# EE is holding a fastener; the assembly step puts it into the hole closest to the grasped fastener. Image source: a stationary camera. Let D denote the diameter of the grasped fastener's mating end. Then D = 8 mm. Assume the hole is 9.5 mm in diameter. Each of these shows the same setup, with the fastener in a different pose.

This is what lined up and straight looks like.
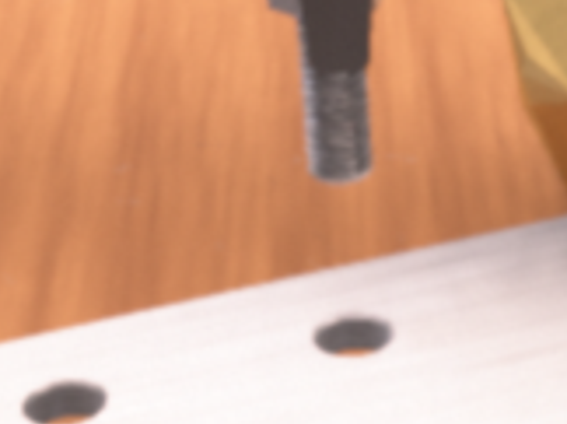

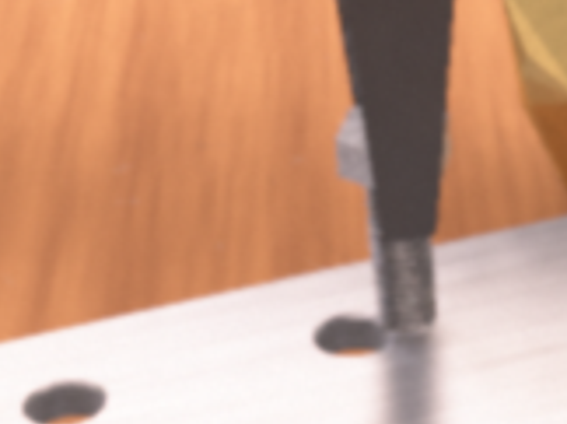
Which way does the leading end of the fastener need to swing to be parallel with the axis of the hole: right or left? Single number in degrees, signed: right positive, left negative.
-1
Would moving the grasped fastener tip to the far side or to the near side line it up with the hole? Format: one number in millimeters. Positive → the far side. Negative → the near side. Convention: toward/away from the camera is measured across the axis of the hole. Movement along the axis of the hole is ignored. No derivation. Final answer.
-0.7
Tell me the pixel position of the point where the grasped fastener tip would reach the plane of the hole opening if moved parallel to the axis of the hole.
[407, 328]

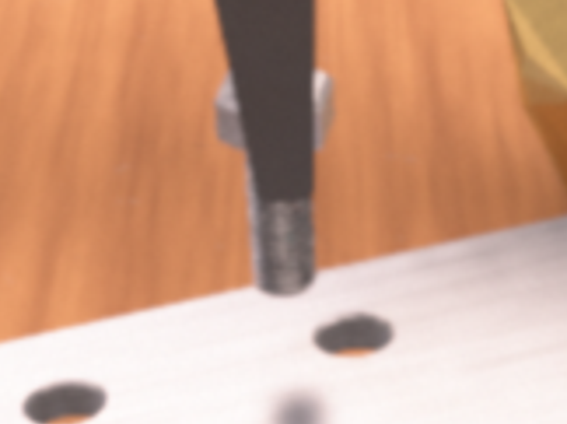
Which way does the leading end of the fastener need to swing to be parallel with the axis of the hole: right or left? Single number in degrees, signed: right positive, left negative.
2
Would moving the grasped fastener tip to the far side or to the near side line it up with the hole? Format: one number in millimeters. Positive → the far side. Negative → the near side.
0.7
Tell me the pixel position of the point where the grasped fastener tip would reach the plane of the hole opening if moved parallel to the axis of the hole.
[290, 342]
